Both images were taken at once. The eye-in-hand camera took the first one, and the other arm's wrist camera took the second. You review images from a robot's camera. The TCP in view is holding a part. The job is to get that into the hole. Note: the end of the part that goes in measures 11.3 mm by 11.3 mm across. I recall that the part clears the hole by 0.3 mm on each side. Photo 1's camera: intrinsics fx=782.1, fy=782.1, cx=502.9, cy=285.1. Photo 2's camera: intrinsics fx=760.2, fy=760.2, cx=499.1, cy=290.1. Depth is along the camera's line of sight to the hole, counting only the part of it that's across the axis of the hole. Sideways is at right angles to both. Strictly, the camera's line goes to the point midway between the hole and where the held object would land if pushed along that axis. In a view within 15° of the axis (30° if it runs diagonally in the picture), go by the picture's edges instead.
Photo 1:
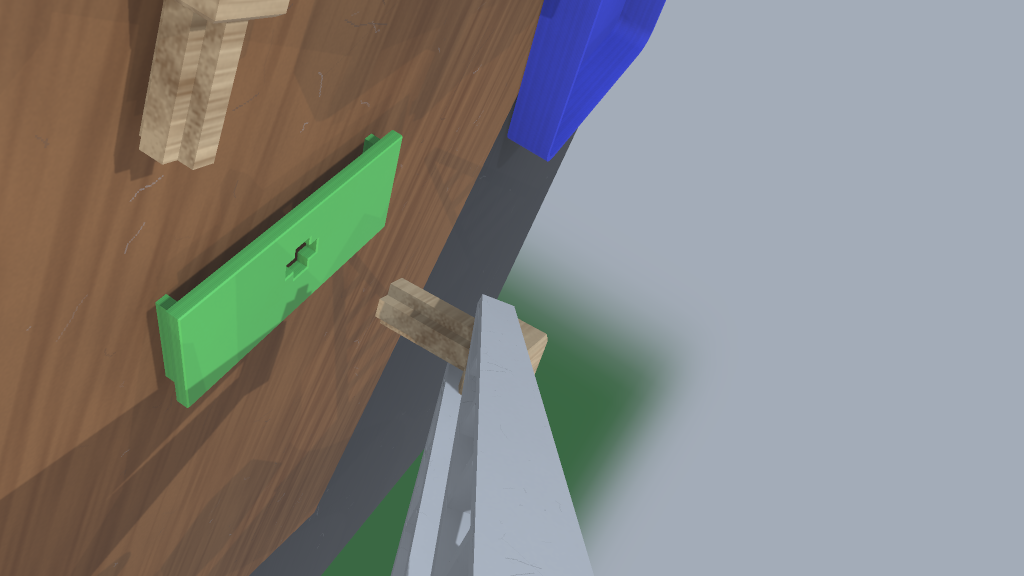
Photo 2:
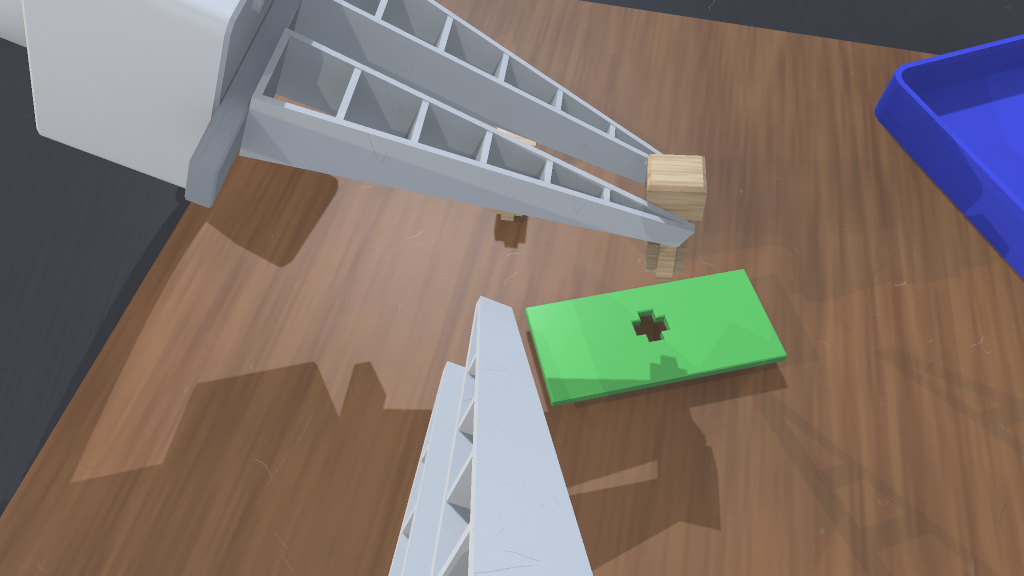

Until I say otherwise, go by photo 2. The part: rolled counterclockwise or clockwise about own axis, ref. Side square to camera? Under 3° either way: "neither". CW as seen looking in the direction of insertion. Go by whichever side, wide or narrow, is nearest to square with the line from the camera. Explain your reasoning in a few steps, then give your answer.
Across its tip, its midline runs from (645, 266) to (681, 268)
Square to the camera, that would run from (645, 265) to (681, 270)
So it's rolled about 5° counterclockwise
=> Counterclockwise
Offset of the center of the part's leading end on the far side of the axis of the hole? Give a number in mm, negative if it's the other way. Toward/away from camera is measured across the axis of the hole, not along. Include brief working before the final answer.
Photo 2: tip at (663, 267), hole at (651, 325)
Photo 1: tip at (391, 300), hole at (302, 258)
Let g be the gap along the axis, d the offset away from photo 2's camera, and s the offset to the right in photo 2
s ≈ -2.3 mm
In photo 2 it looks 18.3 mm out along the axis: 0.56 g + 0.83 d + 0.01 s = 18.3
In photo 1 it looks 22.9 mm out along the axis: 0.93 g - 0.14 d + 0.35 s = 22.9
Solving: g = 26.2 mm, d = 4.4 mm
=> 4.4
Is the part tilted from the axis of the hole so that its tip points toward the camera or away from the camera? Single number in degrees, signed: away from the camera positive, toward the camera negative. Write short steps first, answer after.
If it were straight, the part would be seen about 38° from end-on
It's seen about 45° from end-on
Its back end leans 45 - 38 = 7° away from the camera, so its tip points toward the camera
=> -7
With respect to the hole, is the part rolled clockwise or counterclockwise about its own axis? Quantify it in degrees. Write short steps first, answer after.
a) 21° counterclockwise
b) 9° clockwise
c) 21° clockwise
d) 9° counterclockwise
Across its tip, its midline runs from (645, 266) to (681, 268)
Matched to the hole, that would run from (646, 271) to (680, 264)
So it's rolled about 21° clockwise
=> c
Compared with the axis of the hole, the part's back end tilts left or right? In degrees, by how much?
Left, 7°
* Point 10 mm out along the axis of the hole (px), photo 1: (334, 279)
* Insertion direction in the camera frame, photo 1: [-0.84, -0.53, 0.15]
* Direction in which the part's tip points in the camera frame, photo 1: [-0.84, -0.45, 0.30]
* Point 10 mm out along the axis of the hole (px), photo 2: (657, 309)
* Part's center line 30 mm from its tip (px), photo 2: (673, 193)
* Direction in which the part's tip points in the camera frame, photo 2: [0.06, 0.68, 0.73]
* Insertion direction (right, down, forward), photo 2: [-0.02, 0.57, 0.82]
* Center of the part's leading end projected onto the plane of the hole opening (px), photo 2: (648, 312)
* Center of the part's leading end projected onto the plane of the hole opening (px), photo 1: (305, 244)
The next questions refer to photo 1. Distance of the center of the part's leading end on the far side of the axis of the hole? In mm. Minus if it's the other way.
-3.7
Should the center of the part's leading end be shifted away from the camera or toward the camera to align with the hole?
Away
